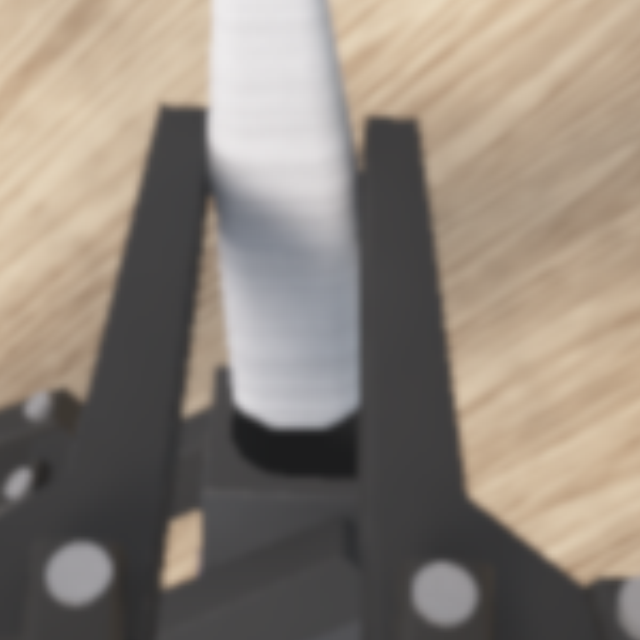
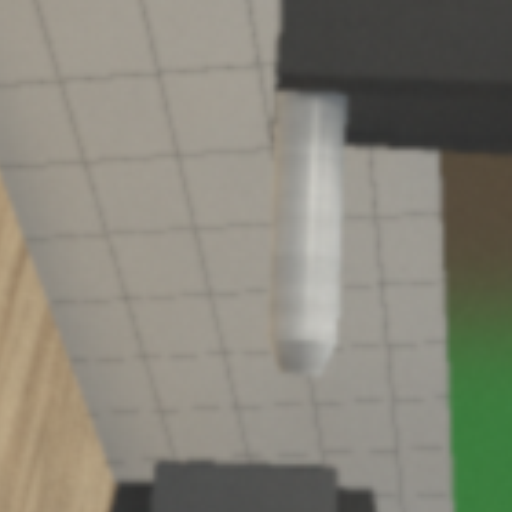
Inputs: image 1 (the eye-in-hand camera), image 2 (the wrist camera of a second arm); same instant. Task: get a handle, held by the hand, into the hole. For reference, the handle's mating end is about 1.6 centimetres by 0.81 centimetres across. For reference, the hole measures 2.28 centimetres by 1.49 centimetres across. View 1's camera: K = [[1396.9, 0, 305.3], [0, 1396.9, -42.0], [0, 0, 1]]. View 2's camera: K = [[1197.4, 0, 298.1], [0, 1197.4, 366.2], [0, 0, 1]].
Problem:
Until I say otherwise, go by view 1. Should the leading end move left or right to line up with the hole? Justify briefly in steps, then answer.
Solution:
Leading end at (301, 410), hole at (317, 429)
Gap along the axis ≈ 11.2 mm
Pushed straight in, it lands at (297, 468)
Its miss has a component of 16.8 px left
Scale that way ≈ 7.77 px/mm
Offset = 16.8 / 7.77 = 2.2 mm
Final answer: Right
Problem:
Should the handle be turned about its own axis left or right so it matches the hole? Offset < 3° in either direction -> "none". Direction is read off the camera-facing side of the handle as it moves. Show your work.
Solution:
Across its leading end, its midline runs from (262, 410) to (340, 409)
Matched to the hole, that would run from (262, 410) to (340, 409)
So it's rolled about 0°
Final answer: none
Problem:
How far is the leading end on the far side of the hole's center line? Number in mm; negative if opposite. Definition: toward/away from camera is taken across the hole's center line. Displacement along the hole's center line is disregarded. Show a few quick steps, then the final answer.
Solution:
View 1: leading end at (301, 410), hole at (317, 429)
View 2: leading end at (299, 373), hole at (246, 463)
Let g be the gap along the axis, d the offset away from view 1's camera, and s the offset to the right in view 1
s ≈ -2.2 mm
In view 1 it looks 2.1 mm out along the axis: 0.62 g + 0.78 d + 0.01 s = 2.1
In view 2 it looks 11.2 mm out along the axis: 1.0 g + 0.01 s = 11.2
Solving: g = 11.2 mm, d = -6.2 mm
Final answer: -6.2
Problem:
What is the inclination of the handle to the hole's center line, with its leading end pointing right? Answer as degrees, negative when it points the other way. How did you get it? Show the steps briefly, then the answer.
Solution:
Leading end at (301, 410)
50 mm back along its center line: (277, 87)
If it were straight, that would be at (325, 88)
The difference has a component of 47.8 px left
At about 9.7 px/mm, that's 47.8 / 9.7 = 4.9 mm
Its back end leans asin(4.9 / 50) = 6° that way, so its leading end points right
Final answer: 6
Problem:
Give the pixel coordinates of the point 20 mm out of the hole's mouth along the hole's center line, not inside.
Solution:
(326, 323)
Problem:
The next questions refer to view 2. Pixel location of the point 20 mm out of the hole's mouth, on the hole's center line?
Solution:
(252, 302)
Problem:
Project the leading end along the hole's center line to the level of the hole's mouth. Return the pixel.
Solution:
(296, 465)
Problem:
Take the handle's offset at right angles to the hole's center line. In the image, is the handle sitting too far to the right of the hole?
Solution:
Yes
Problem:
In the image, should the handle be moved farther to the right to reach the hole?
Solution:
No
